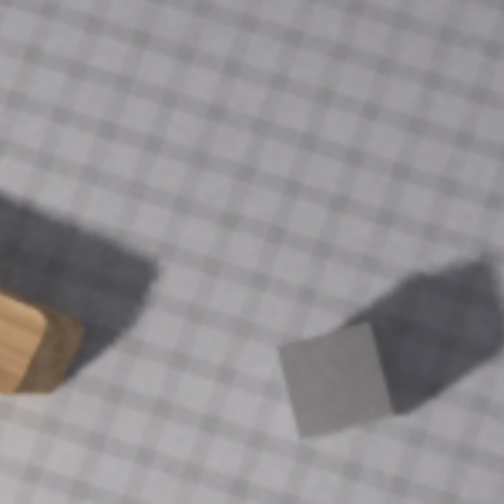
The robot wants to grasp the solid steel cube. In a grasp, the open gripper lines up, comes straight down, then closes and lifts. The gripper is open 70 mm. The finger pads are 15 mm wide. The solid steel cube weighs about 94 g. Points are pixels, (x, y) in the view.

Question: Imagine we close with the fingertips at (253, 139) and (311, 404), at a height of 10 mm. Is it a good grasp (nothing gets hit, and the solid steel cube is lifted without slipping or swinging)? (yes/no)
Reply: no
